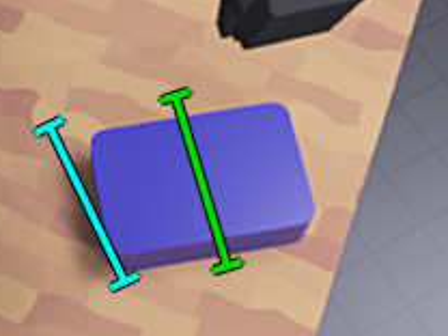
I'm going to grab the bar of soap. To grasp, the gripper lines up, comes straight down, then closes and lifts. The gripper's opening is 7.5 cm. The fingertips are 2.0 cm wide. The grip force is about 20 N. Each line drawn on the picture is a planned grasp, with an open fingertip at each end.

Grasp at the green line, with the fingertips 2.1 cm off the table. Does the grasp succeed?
Yes.
